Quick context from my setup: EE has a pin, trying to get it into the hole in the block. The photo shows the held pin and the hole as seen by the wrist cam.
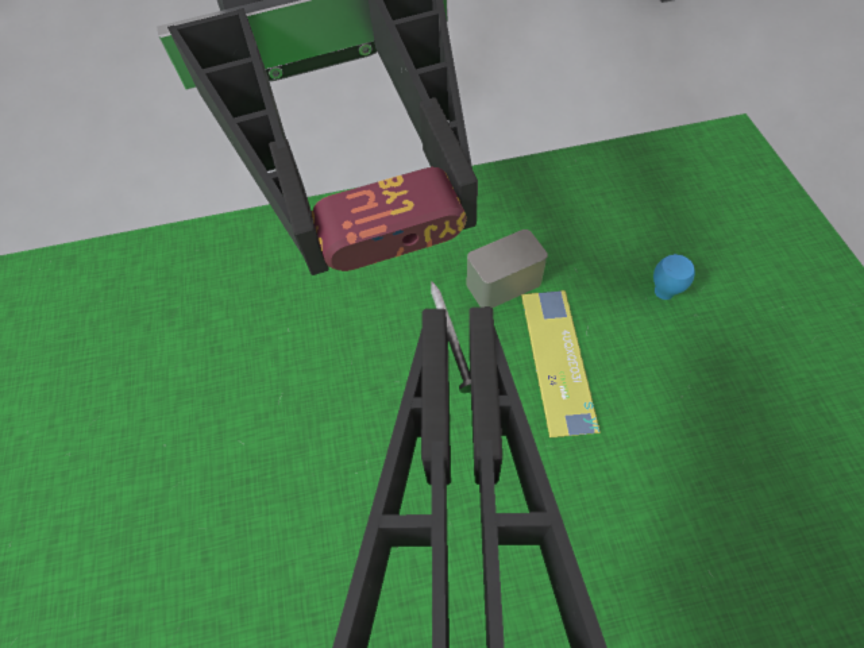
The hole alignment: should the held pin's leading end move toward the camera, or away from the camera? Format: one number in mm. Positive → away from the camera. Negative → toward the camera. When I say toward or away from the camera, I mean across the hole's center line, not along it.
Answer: -1
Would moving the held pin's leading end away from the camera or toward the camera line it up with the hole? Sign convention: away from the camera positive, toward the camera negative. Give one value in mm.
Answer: -1
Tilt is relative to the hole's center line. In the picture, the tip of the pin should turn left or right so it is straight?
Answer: left
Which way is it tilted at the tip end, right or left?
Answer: right
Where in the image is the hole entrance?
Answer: (410, 239)
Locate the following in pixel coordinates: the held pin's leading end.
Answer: (431, 281)
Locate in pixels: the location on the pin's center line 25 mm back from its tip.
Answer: (464, 370)
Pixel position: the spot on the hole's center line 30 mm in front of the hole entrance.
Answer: (449, 337)
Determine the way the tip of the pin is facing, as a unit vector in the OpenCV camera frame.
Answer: [-0.29, -0.83, 0.48]
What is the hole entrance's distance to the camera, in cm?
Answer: 14.9 cm
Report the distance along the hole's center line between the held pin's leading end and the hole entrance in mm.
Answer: 14 mm
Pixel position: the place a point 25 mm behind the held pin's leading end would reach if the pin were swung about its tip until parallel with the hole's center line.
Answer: (467, 369)
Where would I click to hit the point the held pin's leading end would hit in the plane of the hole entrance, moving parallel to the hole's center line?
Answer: (414, 239)
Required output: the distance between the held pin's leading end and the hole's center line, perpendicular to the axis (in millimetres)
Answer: 1 mm
